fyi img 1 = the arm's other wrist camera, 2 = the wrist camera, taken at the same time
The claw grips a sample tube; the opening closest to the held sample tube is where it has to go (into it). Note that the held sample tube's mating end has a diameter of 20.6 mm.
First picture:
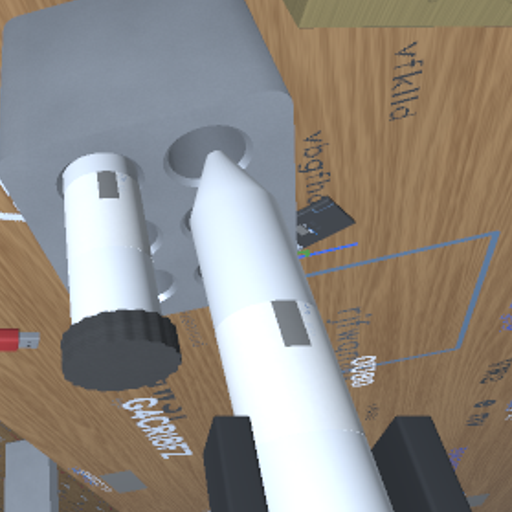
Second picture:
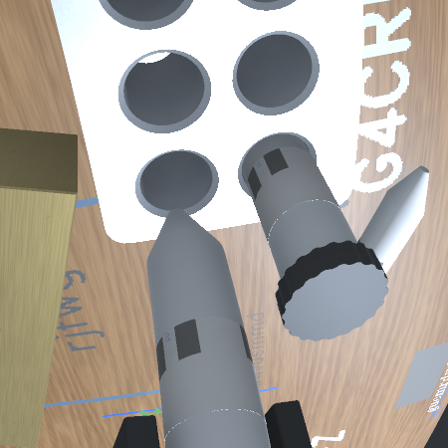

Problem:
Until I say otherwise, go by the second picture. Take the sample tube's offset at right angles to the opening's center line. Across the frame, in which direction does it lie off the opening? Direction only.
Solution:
left

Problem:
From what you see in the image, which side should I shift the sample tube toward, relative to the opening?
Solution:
The right

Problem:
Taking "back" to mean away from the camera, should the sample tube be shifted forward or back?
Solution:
forward

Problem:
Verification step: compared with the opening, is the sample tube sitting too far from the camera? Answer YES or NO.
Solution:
YES

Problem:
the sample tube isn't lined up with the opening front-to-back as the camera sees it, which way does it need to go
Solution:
forward, toward the camera
